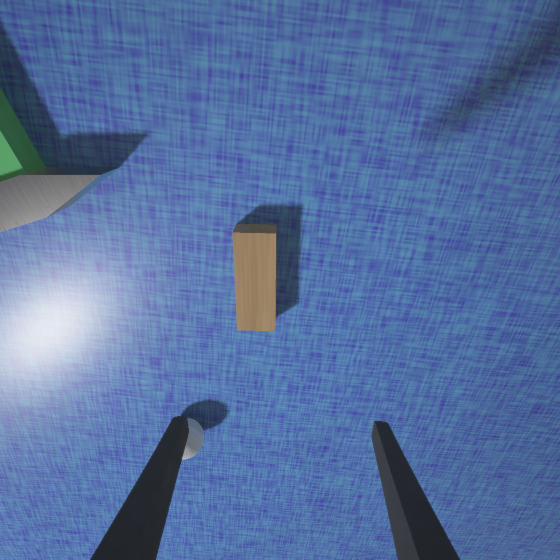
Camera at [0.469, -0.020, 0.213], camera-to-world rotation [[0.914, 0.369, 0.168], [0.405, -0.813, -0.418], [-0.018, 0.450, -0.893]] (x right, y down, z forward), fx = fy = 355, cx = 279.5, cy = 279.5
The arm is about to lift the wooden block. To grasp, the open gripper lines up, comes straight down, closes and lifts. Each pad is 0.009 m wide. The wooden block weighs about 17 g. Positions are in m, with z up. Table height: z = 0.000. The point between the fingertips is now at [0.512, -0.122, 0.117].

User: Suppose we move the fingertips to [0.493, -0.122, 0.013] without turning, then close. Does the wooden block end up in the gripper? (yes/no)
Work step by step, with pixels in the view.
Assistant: Open fingertips: [199, 281] and [310, 283]
Their height above the table: 0.013 m
Way in: clear.
The fingers overlap it by 0.003 m from their tips.
Width at the pads: 0.024 m
Once gripped, the pads press on it head-on.
Weight: about 17 g
Center of mass: [256, 279], 0.000 m horizontally from the middle of where it's gripped
The pads can hold that.
Answer: yes
